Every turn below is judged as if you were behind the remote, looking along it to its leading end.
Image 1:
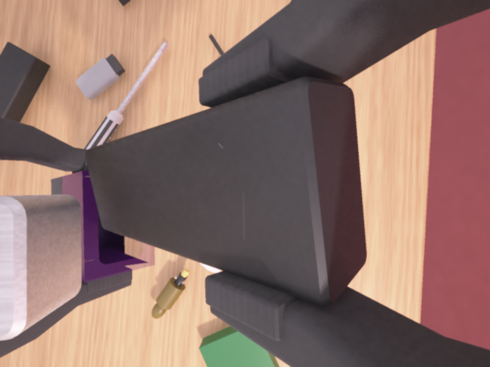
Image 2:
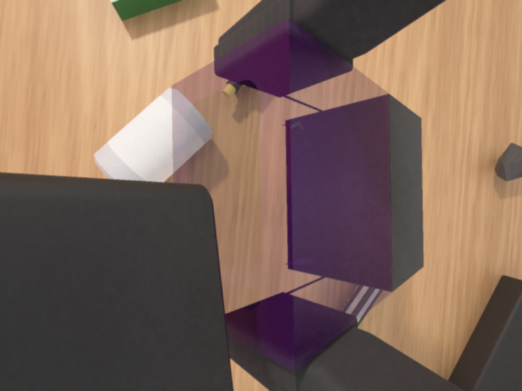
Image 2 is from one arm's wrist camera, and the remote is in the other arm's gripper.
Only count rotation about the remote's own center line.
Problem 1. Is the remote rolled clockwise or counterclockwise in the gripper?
counterclockwise

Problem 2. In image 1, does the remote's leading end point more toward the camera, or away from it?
away

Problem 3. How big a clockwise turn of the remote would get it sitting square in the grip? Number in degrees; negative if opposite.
11

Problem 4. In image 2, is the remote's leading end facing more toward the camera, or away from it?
away
